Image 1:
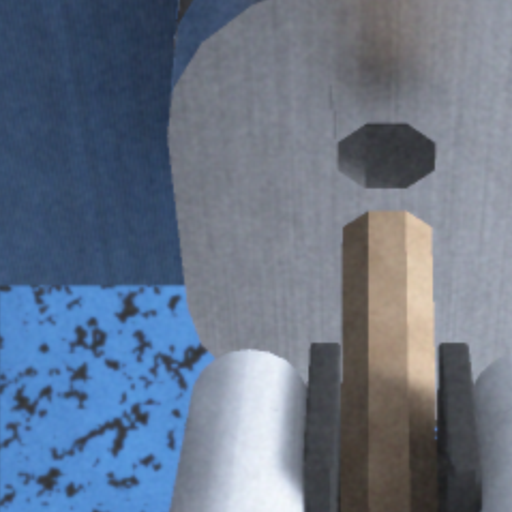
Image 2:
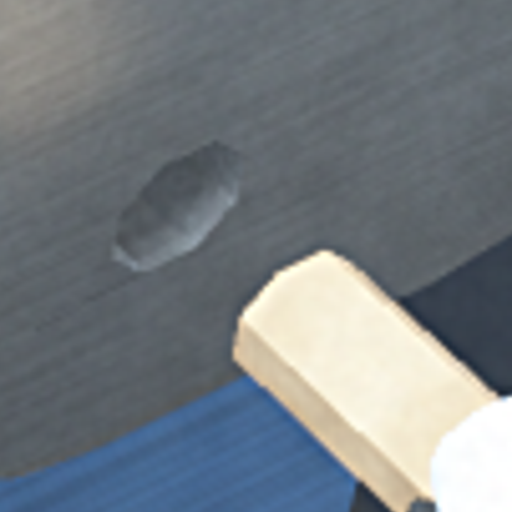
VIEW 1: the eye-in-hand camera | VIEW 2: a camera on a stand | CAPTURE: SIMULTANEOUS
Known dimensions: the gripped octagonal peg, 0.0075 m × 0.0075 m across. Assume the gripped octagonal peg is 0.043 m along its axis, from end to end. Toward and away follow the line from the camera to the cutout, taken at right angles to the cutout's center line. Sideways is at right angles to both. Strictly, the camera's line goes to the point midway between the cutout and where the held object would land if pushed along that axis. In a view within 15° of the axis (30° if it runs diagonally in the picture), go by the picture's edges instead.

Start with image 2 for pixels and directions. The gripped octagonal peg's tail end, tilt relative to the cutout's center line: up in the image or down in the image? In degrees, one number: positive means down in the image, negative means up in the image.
0
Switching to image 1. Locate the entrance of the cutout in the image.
(386, 156)
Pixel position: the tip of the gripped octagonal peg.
(386, 238)
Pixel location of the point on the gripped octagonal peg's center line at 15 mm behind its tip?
(387, 384)
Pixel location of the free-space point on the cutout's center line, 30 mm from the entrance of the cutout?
(387, 444)
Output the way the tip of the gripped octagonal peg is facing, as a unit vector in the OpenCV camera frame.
[0.01, -0.83, 0.56]
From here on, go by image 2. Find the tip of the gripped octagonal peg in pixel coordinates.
(291, 309)
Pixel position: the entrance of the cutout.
(179, 207)
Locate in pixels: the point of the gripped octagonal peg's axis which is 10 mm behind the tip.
(420, 430)
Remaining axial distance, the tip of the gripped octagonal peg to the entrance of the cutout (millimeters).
9.0 mm
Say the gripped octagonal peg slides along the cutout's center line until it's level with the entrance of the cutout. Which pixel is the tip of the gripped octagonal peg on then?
(182, 205)
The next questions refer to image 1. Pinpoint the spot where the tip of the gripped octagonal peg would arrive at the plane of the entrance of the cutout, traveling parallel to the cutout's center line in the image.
(386, 158)
